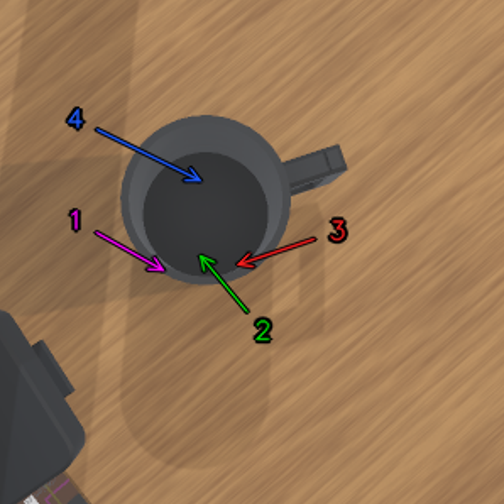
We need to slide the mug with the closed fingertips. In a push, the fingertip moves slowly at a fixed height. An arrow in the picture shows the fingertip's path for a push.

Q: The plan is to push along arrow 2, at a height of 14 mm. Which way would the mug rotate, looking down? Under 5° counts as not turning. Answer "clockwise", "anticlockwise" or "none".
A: clockwise
